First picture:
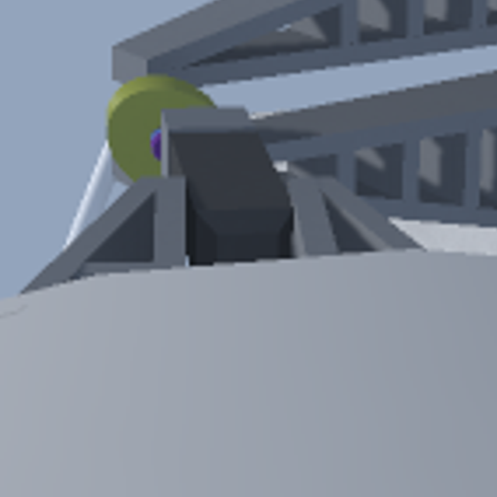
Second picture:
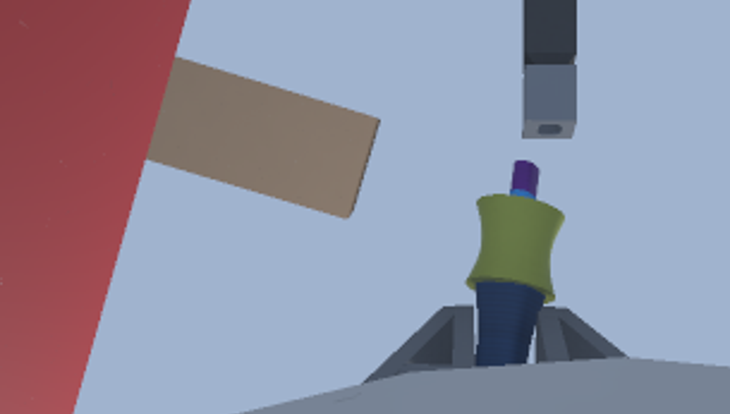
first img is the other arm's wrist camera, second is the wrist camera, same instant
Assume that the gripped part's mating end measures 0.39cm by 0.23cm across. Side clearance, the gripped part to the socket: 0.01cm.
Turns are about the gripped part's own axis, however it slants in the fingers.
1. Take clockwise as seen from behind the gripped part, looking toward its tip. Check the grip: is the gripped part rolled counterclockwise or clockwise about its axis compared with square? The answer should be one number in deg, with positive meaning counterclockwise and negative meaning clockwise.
27
